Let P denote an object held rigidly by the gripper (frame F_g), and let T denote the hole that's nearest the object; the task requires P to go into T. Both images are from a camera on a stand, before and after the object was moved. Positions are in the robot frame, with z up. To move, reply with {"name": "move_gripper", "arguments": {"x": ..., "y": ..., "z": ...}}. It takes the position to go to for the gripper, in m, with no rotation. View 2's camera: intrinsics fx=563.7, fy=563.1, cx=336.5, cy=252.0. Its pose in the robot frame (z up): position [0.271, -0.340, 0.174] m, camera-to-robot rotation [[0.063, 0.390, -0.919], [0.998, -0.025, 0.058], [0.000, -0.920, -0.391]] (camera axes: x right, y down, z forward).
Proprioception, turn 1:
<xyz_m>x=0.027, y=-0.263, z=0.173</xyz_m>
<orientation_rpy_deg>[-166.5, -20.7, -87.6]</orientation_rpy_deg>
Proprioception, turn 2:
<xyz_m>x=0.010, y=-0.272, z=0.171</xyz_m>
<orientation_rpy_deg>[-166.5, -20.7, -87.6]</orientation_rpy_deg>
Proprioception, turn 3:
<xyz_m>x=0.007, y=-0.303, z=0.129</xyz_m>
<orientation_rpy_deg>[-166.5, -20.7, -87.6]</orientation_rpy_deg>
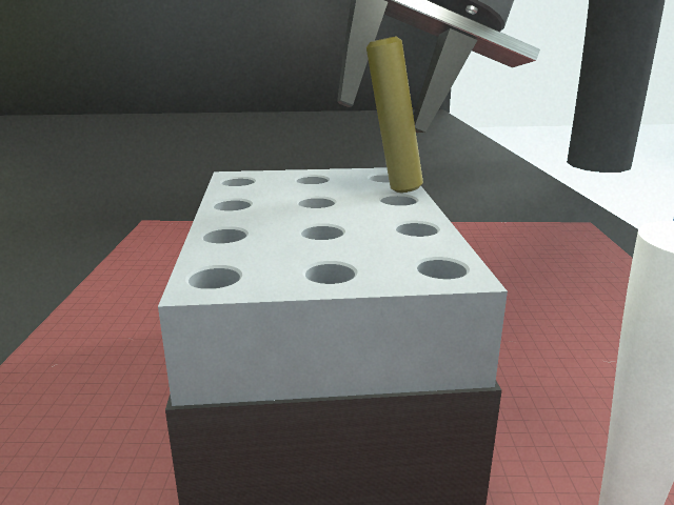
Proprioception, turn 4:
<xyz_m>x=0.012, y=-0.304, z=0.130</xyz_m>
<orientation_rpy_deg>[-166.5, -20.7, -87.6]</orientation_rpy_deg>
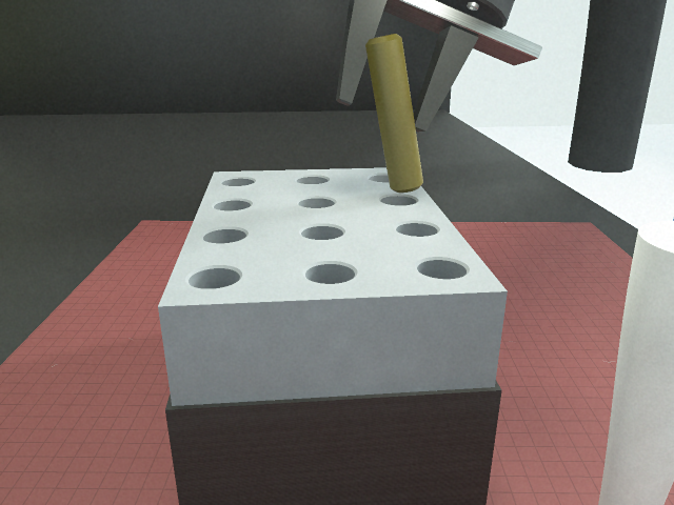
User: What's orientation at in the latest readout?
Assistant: [-166.5, -20.7, -87.6]
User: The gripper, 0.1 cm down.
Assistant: {"name": "move_gripper", "arguments": {"x": 0.012, "y": -0.304, "z": 0.129}}
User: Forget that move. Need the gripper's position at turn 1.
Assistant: x=0.027, y=-0.263, z=0.173
